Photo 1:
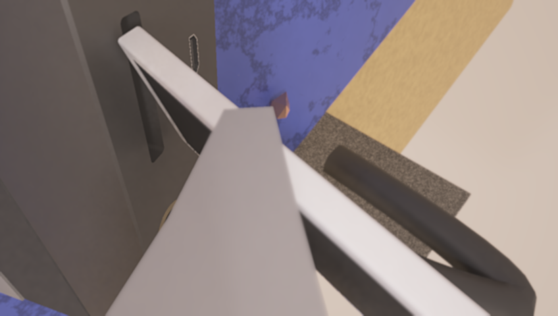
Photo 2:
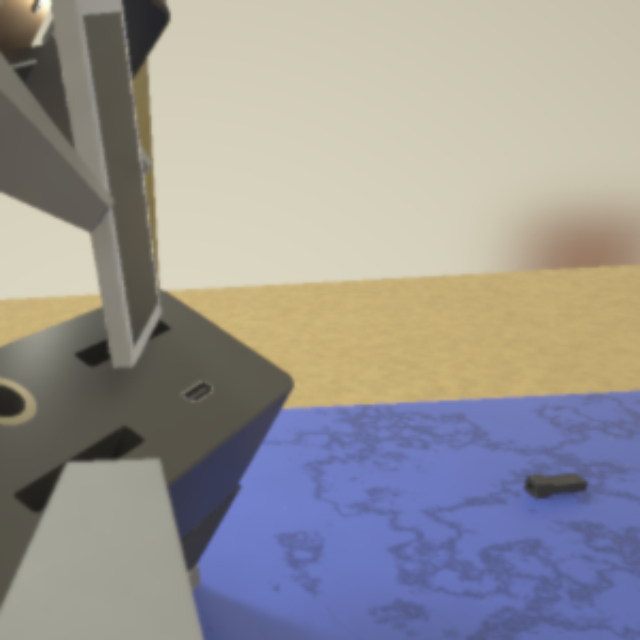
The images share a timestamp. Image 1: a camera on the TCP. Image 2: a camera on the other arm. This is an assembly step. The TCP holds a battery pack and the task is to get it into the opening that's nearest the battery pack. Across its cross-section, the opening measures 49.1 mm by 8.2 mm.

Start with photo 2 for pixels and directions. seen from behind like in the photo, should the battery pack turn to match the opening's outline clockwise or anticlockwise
clockwise

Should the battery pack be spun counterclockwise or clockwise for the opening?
Clockwise

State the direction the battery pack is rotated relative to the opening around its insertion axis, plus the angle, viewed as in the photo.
counterclockwise, 23°

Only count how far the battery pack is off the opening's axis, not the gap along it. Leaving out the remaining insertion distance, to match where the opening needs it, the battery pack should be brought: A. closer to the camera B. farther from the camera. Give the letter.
B

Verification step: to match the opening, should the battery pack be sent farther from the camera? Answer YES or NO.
YES

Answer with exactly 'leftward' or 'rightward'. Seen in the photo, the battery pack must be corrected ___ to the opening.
leftward

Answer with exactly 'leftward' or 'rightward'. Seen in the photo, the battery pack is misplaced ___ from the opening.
rightward

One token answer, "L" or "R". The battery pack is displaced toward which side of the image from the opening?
R

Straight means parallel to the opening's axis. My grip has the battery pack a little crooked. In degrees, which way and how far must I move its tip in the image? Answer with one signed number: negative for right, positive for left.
28°

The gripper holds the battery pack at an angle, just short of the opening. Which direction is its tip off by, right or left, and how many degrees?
Right, 28 degrees

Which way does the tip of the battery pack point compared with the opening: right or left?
Right

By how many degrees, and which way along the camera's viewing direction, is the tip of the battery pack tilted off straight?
6° toward the camera

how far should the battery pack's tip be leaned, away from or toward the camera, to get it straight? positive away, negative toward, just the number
+6°
